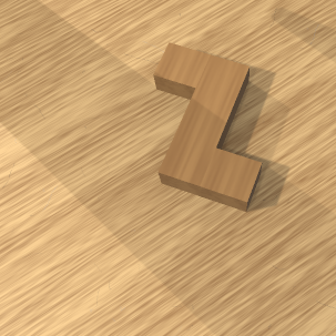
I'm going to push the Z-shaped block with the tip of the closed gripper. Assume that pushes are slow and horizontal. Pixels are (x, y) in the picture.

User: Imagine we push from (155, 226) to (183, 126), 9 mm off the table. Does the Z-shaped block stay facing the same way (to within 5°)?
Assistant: No.
